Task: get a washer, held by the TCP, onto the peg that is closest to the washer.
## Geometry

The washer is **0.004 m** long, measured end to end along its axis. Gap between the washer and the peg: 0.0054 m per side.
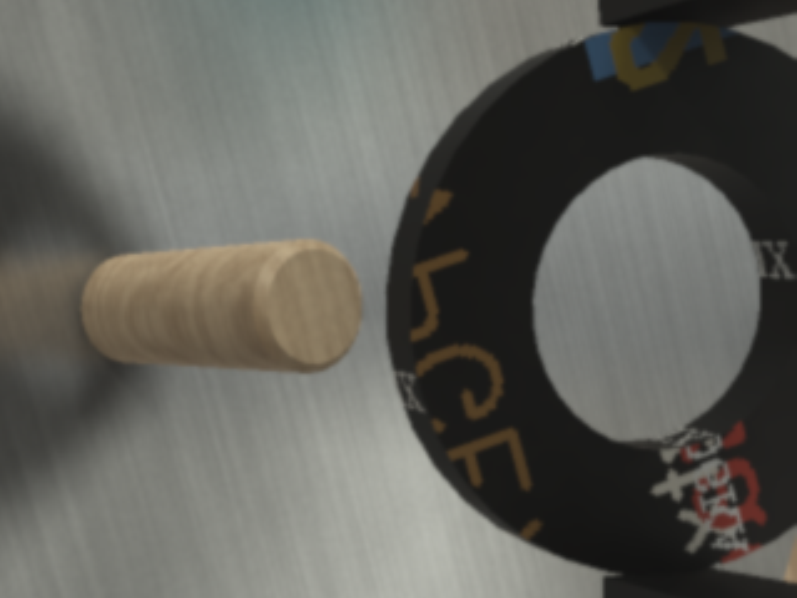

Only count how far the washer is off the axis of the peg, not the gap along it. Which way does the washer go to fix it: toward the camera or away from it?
Toward the camera, 17 mm.
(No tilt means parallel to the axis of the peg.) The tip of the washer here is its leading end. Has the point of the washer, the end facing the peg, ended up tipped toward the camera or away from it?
Away from it
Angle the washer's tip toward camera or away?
toward
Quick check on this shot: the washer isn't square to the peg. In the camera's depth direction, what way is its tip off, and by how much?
Away from the camera, 15°
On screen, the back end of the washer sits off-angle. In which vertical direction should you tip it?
Up
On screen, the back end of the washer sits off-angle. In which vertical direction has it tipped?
Down
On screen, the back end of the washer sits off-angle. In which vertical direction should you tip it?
Up
